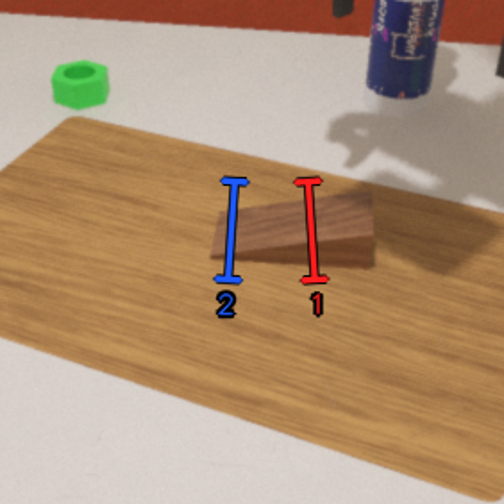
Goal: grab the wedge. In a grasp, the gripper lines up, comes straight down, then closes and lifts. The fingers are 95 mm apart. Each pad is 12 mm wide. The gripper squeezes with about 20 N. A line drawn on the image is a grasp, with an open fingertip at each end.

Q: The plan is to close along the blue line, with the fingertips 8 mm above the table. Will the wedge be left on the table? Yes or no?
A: Yes
